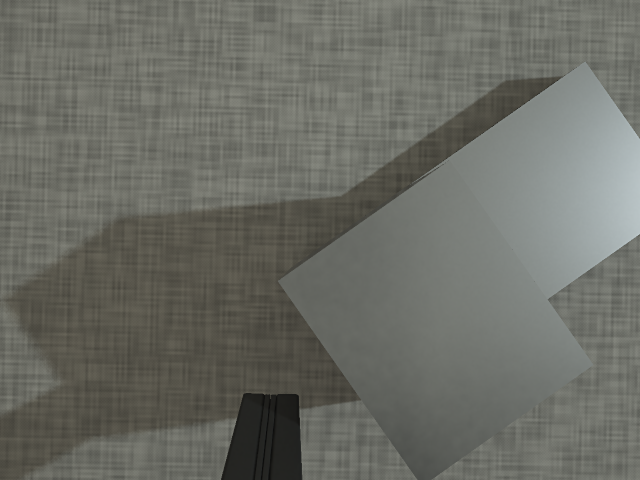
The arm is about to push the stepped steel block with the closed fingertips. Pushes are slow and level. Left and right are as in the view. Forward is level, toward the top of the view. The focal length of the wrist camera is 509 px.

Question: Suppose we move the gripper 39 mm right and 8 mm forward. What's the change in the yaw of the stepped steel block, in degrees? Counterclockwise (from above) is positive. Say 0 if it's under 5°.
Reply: 17

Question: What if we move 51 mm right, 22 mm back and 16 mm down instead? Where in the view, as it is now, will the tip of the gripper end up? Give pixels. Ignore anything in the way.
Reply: (465, 472)

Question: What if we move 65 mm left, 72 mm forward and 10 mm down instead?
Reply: (22, 120)

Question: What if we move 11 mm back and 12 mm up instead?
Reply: (266, 478)
